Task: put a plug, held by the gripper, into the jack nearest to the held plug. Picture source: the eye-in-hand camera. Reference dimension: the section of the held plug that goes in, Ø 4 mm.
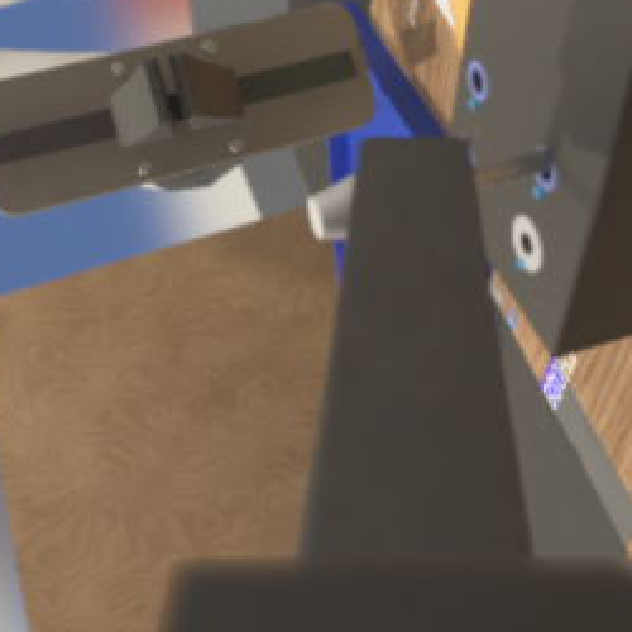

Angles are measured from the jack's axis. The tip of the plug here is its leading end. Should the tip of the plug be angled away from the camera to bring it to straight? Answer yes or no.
yes

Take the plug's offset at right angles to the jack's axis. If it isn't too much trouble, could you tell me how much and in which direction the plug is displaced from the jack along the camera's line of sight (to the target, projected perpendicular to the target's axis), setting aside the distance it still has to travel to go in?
2 mm toward the camera

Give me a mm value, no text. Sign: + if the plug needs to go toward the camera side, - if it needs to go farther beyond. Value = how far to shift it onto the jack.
-2

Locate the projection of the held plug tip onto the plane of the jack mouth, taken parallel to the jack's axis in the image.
(546, 159)

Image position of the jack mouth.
(544, 169)

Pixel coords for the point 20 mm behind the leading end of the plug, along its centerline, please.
(431, 188)

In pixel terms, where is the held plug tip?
(545, 159)

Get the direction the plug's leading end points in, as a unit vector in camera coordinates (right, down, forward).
[0.92, -0.22, 0.32]

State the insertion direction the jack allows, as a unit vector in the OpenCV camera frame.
[0.91, -0.19, 0.36]

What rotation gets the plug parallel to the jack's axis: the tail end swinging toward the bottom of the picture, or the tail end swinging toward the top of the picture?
up

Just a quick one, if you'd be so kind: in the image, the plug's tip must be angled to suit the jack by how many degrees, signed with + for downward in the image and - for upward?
+1.5°

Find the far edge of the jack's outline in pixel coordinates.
(538, 170)
